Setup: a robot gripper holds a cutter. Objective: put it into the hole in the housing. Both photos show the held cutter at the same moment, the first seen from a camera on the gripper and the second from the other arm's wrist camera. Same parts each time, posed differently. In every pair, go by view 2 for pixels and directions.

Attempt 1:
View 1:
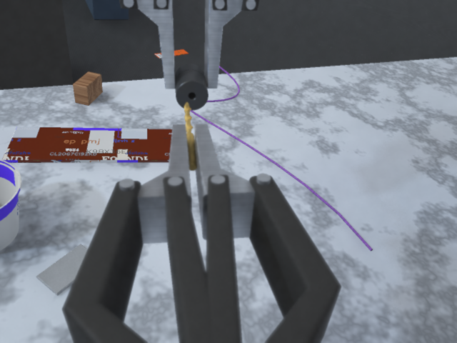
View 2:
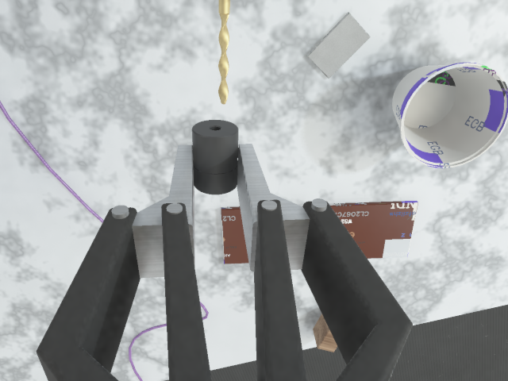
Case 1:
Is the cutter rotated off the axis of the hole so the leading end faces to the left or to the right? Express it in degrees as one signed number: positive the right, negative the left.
0

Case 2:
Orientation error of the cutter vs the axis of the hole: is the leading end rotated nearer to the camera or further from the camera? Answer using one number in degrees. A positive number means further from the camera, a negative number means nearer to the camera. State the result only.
1

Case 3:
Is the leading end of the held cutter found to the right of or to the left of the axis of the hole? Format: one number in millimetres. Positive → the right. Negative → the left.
2.9

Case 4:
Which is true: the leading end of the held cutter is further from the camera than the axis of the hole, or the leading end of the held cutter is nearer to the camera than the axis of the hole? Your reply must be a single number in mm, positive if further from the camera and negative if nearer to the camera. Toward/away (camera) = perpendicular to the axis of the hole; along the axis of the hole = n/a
0.6

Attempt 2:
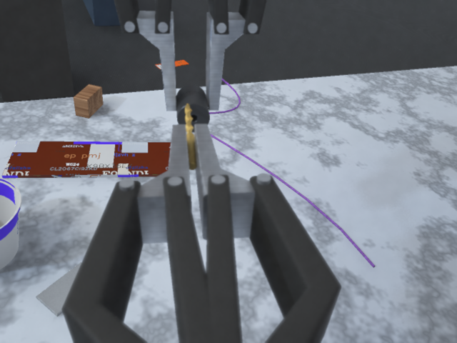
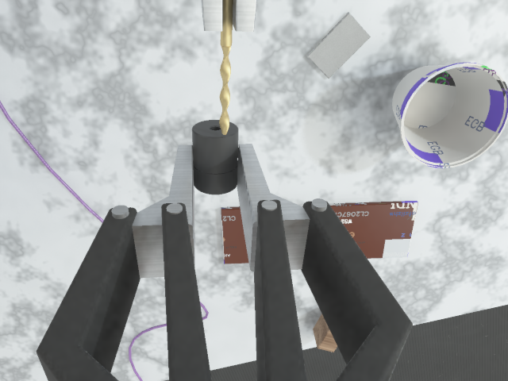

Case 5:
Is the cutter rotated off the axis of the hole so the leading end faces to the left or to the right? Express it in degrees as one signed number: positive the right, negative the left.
-1

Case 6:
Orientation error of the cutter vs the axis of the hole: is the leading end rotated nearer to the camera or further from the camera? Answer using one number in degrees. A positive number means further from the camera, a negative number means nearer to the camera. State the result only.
1

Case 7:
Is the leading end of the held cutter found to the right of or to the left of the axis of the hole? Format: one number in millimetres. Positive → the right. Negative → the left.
3.2

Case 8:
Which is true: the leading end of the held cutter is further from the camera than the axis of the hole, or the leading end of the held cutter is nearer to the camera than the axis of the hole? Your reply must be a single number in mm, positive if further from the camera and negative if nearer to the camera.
-7.4
